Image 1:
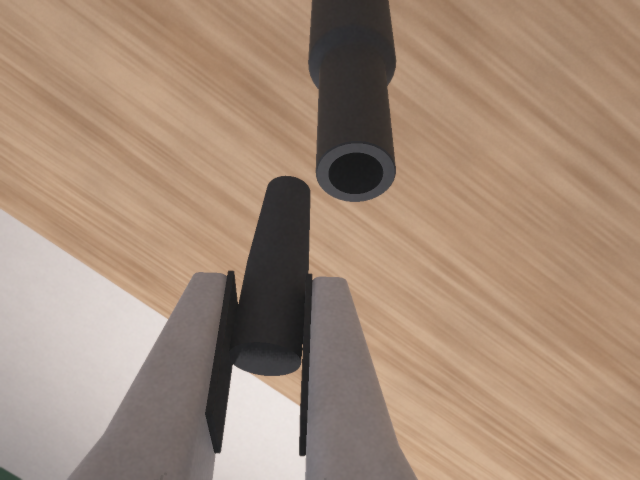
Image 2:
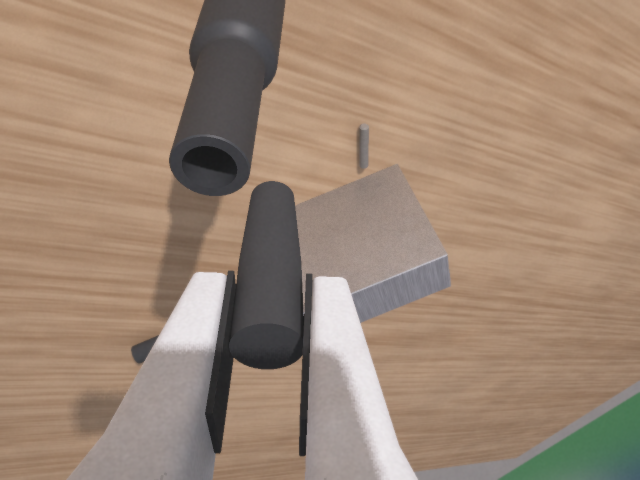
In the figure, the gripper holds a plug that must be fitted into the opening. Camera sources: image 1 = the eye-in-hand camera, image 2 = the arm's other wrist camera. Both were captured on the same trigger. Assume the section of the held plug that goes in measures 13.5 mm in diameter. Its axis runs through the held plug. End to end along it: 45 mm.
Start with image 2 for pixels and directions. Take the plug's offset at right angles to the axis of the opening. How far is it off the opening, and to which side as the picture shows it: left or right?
16.5 mm to the right
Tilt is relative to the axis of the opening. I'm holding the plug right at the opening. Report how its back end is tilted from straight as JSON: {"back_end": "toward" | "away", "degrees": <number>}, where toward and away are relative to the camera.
{"back_end": "toward", "degrees": 5}
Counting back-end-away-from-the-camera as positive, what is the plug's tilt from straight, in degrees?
-5 degrees
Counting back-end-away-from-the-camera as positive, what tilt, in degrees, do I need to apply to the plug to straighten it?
5 degrees
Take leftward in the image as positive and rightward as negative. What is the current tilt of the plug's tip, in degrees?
2°
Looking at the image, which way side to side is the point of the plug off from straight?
Left
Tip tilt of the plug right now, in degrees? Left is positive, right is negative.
+2°
